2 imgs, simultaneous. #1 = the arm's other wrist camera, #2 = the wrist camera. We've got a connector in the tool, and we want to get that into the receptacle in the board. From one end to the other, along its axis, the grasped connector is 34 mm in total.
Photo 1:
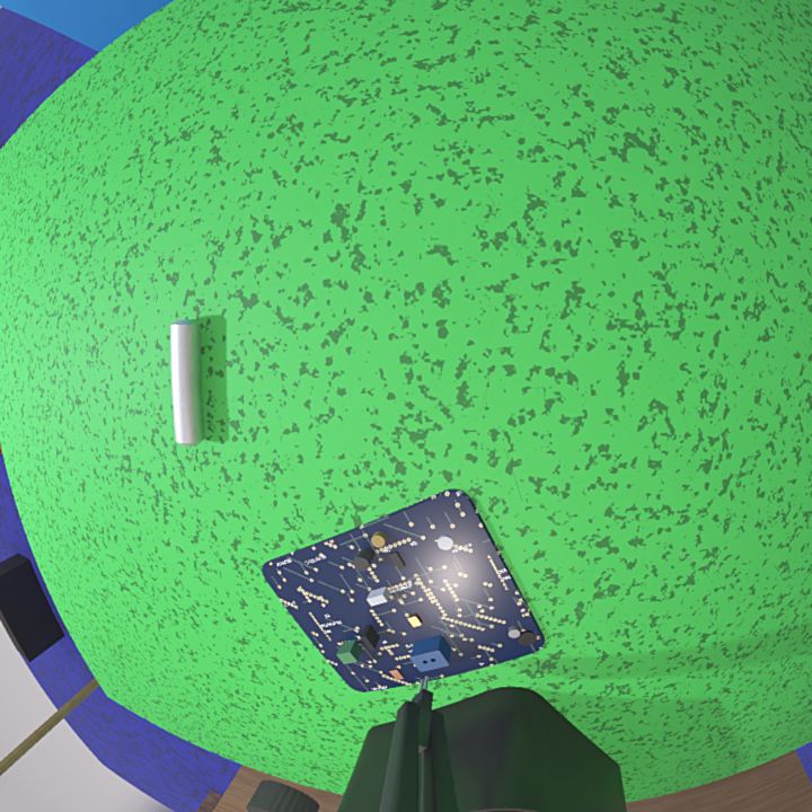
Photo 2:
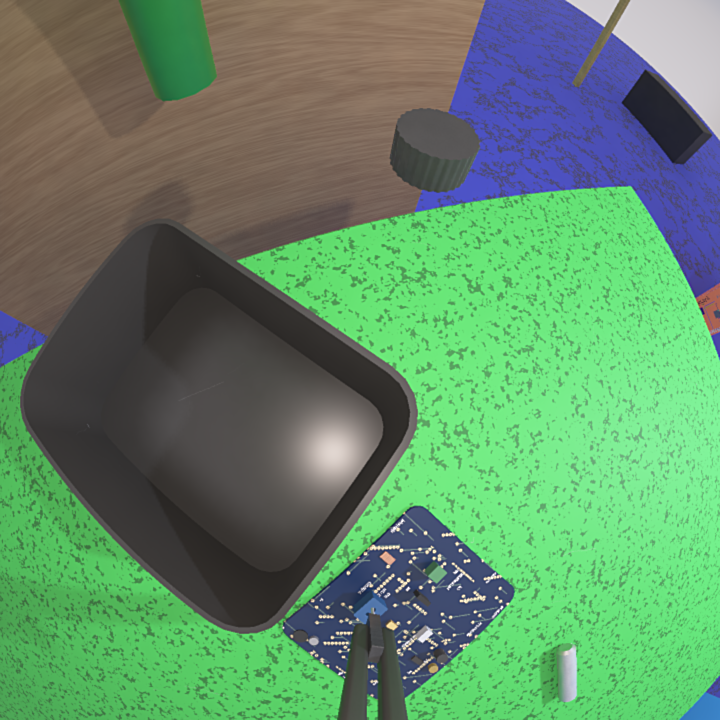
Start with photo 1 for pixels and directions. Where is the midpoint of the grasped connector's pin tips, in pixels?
x=424, y=679
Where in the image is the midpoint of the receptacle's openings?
x=429, y=661
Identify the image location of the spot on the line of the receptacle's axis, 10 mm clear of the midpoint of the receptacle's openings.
x=425, y=679
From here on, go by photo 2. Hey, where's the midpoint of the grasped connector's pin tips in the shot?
x=371, y=611
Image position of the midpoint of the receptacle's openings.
x=370, y=612
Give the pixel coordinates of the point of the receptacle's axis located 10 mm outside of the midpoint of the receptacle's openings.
x=373, y=621
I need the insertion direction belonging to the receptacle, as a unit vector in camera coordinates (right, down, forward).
[-0.08, 0.26, 0.96]
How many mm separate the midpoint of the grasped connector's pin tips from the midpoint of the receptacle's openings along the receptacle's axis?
6.9 mm
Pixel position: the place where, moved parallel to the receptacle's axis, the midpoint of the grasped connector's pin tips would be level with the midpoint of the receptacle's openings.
x=369, y=605
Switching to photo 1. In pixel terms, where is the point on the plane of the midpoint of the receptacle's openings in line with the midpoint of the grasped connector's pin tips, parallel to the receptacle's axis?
x=427, y=667
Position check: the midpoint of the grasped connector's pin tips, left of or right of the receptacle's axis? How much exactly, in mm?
left, 0.1 mm
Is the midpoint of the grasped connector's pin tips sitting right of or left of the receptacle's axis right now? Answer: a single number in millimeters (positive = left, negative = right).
0.1
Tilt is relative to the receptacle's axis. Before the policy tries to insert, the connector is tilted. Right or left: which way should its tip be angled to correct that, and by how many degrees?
Right, 4.2 degrees
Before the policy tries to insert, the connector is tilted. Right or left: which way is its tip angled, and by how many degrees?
Left, 4.2 degrees
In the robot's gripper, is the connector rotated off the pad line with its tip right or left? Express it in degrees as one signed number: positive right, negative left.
0.0
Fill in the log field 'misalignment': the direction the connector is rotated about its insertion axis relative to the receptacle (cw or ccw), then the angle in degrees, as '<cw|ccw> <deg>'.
ccw 31.8
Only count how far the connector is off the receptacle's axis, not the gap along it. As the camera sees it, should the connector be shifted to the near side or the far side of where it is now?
the near side
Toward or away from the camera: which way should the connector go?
Toward the camera
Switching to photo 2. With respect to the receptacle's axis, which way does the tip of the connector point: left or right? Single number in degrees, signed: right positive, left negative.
4.3
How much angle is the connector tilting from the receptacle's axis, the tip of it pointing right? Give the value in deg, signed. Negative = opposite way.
4.3
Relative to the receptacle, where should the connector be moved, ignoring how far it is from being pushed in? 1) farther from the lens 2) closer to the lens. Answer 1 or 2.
1
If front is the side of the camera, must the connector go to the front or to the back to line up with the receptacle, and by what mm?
To the back, 3.6 mm.
